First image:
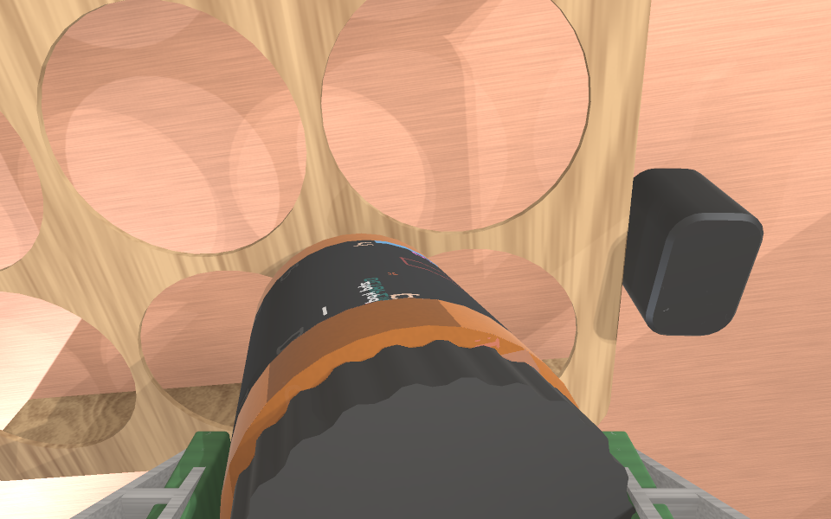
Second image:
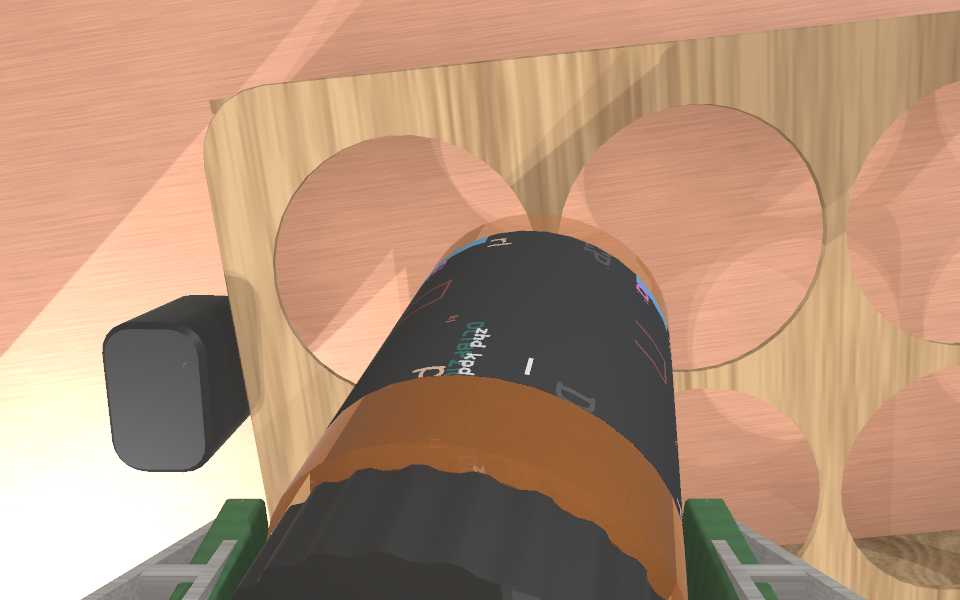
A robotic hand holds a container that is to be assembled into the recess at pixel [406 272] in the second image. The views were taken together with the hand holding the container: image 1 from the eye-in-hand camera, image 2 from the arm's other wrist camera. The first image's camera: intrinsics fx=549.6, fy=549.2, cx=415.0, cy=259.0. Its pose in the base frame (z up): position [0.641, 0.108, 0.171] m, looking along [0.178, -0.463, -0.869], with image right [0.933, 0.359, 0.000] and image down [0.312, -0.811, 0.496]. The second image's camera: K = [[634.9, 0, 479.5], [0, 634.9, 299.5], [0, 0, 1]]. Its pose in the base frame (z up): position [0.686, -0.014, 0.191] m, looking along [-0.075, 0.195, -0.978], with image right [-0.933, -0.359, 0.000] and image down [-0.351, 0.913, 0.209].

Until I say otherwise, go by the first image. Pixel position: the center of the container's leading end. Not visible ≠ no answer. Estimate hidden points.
(358, 332)

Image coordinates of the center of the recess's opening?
(469, 342)

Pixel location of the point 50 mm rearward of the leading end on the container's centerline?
(389, 421)

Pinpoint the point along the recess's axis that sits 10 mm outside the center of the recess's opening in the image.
(472, 364)

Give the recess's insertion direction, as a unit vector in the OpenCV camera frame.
[0.00, -0.50, 0.87]

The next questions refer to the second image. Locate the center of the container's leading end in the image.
(541, 325)

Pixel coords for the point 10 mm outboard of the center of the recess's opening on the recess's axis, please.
(401, 279)

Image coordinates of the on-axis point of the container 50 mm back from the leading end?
(500, 477)

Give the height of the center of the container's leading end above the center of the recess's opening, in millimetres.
9.5 mm

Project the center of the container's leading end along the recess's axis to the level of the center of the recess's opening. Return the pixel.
(538, 316)

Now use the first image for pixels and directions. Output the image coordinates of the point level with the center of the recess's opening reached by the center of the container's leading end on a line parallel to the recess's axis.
(361, 312)

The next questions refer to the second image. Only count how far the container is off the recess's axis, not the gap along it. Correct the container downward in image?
No

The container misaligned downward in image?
Yes

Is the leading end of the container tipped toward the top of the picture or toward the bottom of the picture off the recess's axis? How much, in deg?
up, 16°

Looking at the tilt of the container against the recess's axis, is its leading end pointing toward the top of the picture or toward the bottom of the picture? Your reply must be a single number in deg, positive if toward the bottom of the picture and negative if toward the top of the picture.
-16

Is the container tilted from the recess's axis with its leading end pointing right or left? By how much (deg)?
right, 13°

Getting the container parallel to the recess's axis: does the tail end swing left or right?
right

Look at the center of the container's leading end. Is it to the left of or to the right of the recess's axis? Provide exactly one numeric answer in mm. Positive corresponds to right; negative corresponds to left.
32.5
